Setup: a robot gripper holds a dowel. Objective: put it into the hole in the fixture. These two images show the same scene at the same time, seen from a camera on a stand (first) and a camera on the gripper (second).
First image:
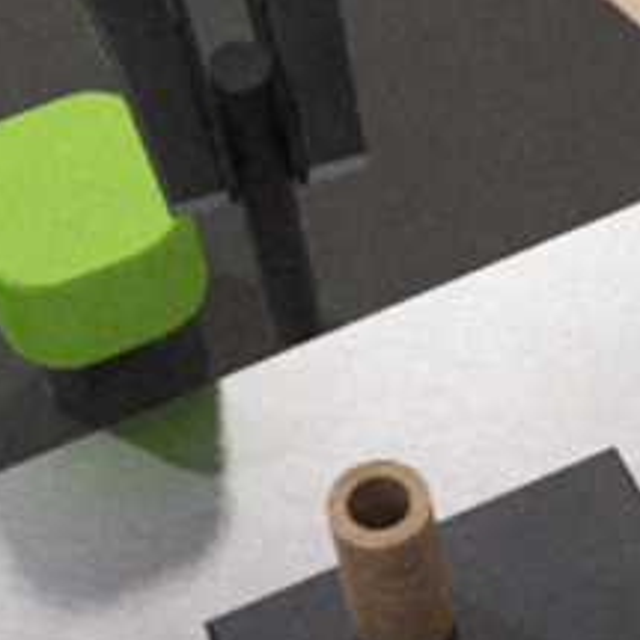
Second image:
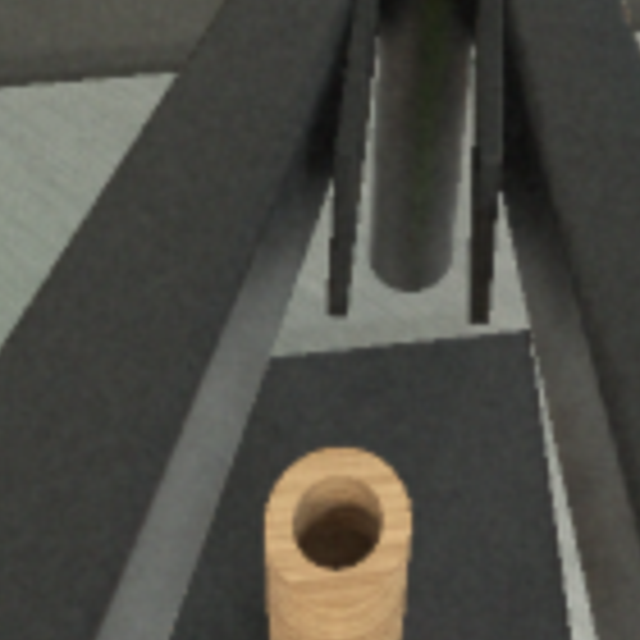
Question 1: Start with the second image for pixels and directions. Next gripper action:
Swing the dowel's top 3° closer to the camera, pivoting on its lower end. Move the dowel 6 mm left and 4 mm closer to the camera. Then push it straight in.
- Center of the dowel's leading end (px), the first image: (297, 320)
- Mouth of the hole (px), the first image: (378, 503)
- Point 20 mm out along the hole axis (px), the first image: (363, 433)
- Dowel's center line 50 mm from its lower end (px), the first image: (251, 122)
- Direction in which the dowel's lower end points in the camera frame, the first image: [0.02, 0.48, 0.88]
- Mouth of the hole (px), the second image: (338, 521)
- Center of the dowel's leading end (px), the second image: (410, 252)
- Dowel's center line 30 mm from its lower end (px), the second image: (423, 77)
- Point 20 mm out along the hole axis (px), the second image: (339, 452)
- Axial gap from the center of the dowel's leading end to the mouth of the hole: 59 mm
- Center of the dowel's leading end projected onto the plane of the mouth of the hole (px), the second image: (395, 486)
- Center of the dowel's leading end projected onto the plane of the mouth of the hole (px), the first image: (346, 535)
